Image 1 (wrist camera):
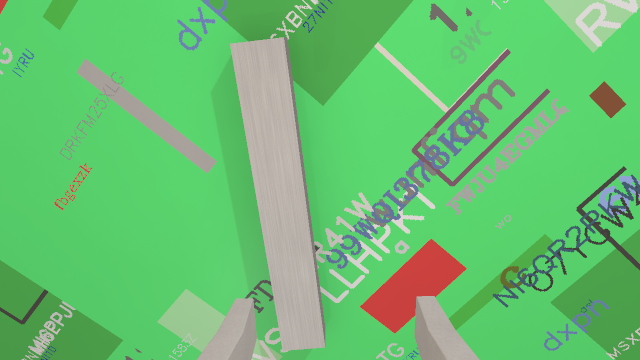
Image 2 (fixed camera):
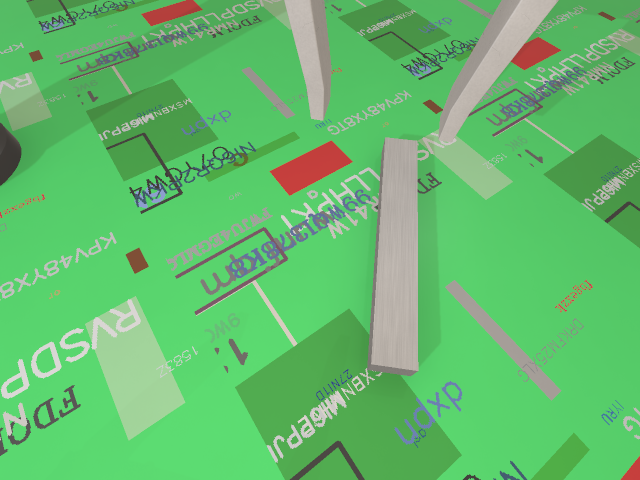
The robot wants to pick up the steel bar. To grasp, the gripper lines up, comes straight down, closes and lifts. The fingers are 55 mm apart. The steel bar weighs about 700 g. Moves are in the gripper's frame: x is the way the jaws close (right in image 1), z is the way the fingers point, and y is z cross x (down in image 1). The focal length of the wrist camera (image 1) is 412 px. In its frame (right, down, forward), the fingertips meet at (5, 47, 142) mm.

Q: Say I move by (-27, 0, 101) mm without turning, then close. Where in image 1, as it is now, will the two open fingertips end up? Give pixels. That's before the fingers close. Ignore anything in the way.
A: (238, 210) and (333, 208)

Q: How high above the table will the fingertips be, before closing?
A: 11 mm

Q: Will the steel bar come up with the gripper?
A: Yes

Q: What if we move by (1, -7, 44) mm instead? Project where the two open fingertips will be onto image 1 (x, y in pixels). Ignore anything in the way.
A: (273, 244) and (398, 242)

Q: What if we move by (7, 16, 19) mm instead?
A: (284, 323) and (422, 321)
